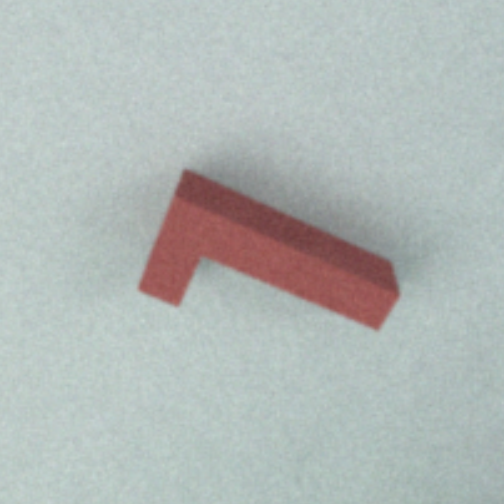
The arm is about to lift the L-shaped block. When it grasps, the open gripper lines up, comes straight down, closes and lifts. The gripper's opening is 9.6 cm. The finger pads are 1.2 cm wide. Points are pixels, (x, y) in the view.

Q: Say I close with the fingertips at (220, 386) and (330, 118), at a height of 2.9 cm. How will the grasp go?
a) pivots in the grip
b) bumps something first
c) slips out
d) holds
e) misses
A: e
